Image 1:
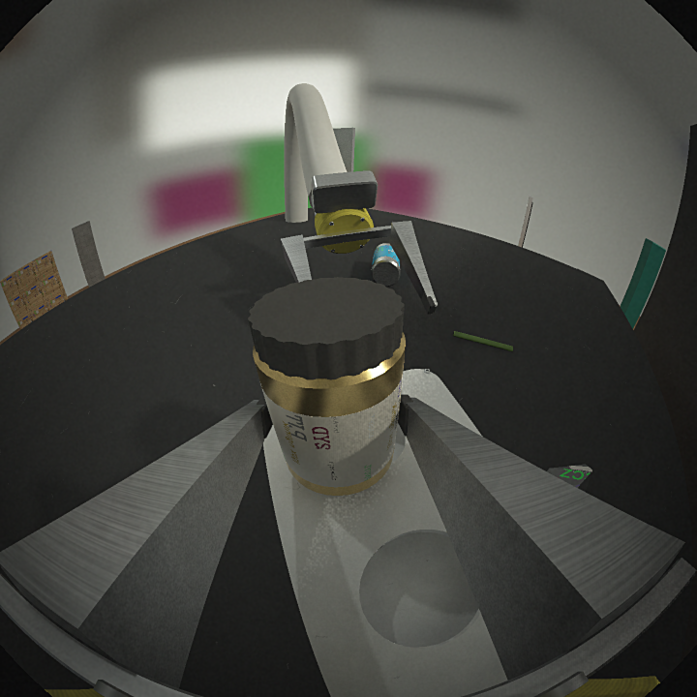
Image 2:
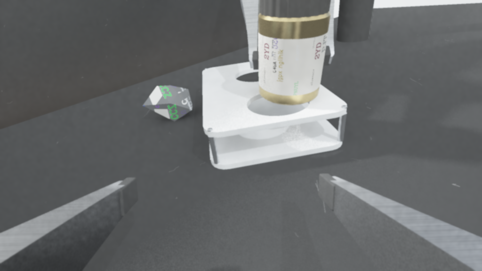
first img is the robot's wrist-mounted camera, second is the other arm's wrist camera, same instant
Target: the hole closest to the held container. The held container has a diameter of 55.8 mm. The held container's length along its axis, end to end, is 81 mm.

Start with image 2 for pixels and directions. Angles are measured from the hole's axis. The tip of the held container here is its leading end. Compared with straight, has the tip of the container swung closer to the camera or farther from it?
farther

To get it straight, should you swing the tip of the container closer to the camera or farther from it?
closer

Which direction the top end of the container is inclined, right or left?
It is inclined to the right.

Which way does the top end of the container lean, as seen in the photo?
Right

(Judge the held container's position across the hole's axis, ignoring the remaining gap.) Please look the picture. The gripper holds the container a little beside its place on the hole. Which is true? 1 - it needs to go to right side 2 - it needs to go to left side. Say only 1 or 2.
2

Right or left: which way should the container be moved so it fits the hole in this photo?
left

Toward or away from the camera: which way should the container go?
Toward the camera
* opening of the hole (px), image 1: (356, 429)
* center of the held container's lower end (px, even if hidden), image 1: (339, 450)
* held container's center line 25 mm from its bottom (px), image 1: (335, 417)
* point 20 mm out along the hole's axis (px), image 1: (359, 406)
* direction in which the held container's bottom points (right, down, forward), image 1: [0.04, 0.83, 0.55]
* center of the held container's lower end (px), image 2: (288, 92)
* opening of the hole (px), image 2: (277, 102)
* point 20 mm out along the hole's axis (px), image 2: (276, 80)
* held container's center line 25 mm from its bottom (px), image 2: (289, 66)
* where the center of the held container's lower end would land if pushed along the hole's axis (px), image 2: (288, 94)
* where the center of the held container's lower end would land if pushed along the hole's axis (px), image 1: (339, 453)
